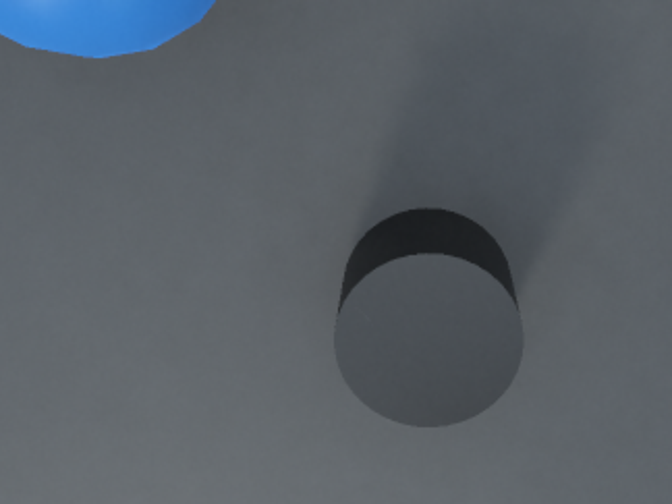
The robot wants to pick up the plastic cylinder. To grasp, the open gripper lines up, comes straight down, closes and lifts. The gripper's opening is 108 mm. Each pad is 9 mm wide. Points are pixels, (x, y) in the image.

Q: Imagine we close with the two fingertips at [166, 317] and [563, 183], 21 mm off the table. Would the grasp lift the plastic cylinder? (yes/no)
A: no
